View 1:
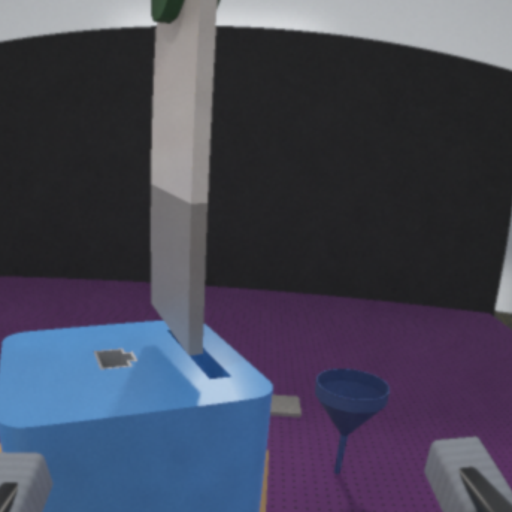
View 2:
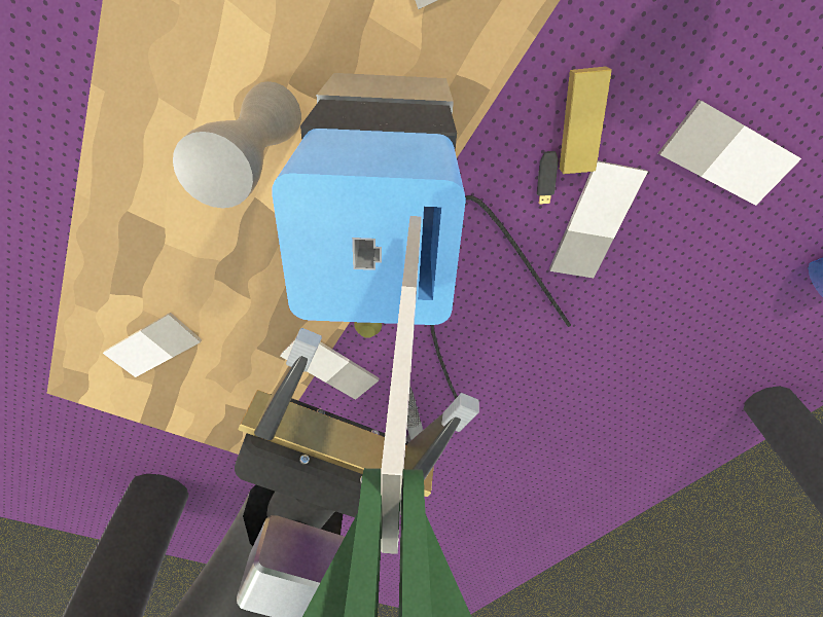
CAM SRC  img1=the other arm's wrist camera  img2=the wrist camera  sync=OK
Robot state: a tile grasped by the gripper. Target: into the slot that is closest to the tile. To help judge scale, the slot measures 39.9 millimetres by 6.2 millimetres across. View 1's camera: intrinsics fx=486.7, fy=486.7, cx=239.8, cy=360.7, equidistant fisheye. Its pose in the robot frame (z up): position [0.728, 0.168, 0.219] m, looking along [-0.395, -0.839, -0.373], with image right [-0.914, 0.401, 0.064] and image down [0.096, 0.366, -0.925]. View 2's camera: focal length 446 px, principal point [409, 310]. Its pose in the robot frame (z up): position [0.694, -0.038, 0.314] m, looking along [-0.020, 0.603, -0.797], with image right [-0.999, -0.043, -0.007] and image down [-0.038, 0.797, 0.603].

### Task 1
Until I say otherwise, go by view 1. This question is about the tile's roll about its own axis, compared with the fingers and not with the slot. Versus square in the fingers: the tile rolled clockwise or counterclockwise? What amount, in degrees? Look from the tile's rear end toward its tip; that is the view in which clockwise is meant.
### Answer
0.1 degrees counterclockwise
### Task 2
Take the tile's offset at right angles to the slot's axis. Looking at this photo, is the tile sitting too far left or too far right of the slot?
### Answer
It's sitting too far left.
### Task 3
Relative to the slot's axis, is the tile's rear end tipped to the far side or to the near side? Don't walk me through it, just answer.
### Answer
Near side
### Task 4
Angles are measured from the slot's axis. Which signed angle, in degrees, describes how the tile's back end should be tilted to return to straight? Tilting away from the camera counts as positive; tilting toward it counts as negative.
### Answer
+5.4°
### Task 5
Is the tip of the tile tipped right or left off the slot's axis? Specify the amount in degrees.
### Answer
1.1 degrees right
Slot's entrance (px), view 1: [195, 350]
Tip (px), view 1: [174, 326]
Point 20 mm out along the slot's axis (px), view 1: [198, 282]
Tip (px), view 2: [413, 262]
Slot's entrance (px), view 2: [428, 256]
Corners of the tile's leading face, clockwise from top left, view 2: [410, 215], [421, 216], [415, 302], [406, 301]
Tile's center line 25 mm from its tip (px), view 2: [409, 308]
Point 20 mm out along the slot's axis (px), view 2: [430, 286]
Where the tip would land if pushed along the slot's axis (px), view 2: [413, 252]
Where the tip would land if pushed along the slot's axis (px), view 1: [173, 350]
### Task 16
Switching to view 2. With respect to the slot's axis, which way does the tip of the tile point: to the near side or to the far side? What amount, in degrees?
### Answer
4.6 degrees to the near side
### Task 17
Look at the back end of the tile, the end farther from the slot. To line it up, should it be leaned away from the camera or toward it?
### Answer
Toward it
